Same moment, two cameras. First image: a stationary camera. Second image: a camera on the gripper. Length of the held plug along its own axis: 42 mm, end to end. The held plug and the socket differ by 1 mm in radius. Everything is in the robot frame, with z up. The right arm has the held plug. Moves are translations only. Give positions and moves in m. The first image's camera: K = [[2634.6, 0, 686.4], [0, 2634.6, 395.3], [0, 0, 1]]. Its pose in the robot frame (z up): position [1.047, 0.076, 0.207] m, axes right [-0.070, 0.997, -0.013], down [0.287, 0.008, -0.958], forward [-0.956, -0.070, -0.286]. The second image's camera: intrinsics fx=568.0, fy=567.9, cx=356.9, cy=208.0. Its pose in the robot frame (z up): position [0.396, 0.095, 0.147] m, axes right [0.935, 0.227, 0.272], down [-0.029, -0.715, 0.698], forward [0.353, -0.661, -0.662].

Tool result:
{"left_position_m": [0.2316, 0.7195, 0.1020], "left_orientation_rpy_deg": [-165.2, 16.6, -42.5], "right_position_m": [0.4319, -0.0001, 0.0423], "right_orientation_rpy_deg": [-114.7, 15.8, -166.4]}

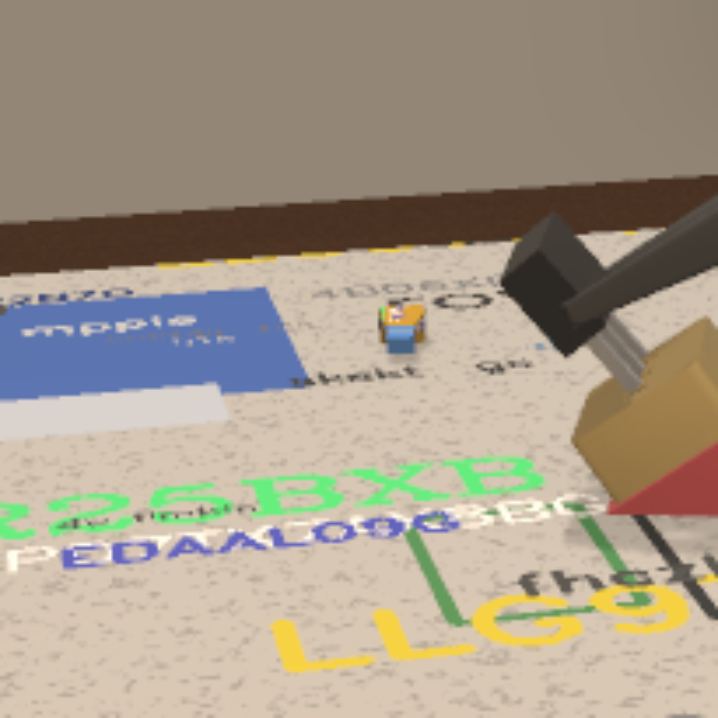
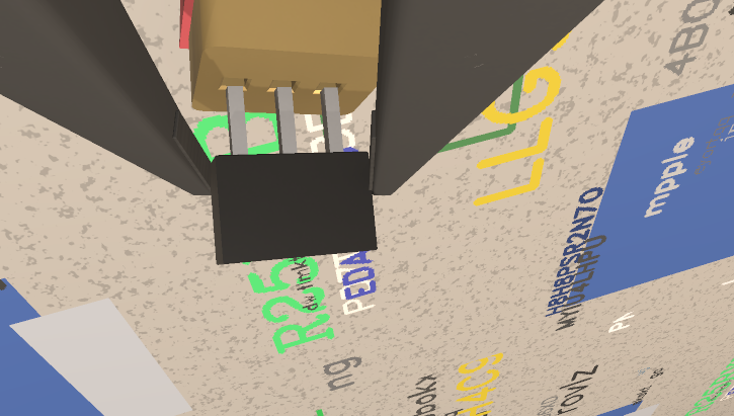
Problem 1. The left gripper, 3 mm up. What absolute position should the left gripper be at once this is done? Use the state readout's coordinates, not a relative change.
[0.2316, 0.7195, 0.1050]
